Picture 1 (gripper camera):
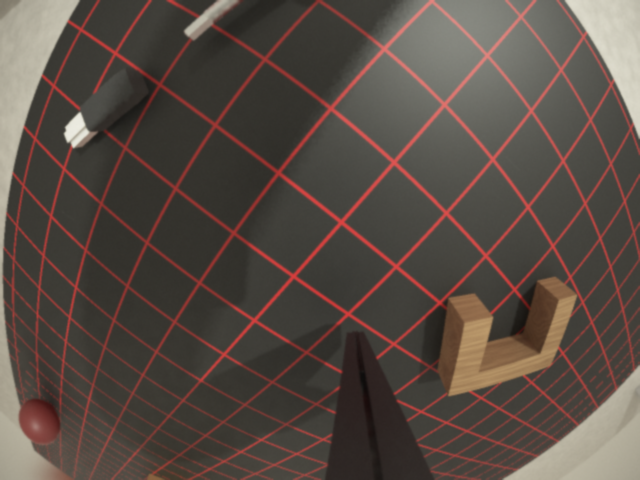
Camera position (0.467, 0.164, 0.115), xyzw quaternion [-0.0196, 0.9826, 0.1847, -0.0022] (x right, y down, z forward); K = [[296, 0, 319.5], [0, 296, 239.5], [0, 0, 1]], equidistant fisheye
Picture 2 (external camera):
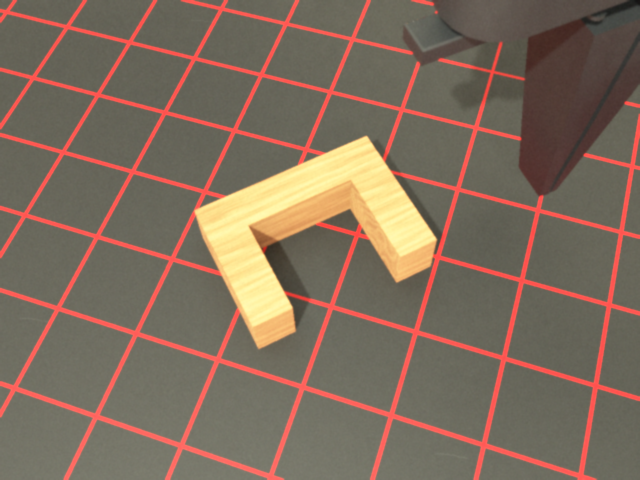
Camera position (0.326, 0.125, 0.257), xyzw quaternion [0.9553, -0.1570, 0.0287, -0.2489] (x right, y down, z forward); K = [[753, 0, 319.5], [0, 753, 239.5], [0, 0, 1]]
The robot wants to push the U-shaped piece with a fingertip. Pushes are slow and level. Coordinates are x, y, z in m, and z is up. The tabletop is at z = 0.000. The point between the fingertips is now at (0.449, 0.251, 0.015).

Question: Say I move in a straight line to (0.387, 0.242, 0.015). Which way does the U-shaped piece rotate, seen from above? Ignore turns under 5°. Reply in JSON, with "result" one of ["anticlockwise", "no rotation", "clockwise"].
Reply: {"result": "clockwise"}
